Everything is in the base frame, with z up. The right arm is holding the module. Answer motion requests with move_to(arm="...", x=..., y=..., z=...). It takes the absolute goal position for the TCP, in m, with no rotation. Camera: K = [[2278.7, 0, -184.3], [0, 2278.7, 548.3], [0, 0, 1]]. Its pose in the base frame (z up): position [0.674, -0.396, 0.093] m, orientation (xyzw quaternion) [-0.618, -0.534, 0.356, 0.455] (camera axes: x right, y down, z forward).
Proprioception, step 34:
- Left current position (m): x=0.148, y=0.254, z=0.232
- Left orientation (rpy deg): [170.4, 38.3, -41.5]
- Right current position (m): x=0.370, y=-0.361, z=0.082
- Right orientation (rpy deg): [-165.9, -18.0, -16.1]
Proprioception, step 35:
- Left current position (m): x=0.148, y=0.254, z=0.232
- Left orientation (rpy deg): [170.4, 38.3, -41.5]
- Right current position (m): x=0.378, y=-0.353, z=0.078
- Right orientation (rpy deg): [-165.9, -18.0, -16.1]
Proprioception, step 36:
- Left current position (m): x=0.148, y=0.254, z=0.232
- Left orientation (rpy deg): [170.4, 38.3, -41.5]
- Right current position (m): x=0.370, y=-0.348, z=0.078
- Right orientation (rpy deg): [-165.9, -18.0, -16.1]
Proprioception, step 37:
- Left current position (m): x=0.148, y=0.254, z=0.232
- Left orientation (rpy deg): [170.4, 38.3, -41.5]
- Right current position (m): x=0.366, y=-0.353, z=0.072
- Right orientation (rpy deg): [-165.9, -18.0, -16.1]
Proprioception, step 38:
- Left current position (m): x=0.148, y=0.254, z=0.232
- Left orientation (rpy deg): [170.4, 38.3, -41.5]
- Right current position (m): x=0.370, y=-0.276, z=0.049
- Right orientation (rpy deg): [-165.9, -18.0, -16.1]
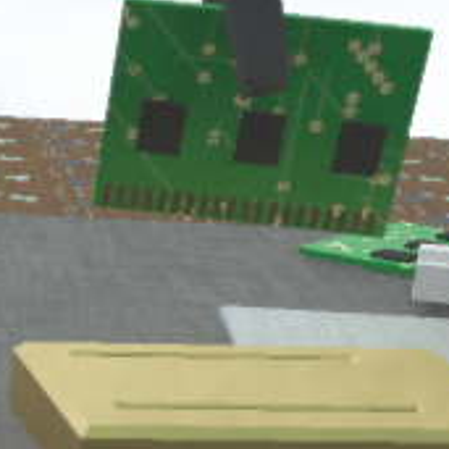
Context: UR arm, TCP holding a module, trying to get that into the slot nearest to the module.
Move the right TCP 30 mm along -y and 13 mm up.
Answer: move_to(arm="right", x=0.370, y=-0.306, z=0.062)

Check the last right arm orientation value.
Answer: [-165.9, -18.0, -16.1]
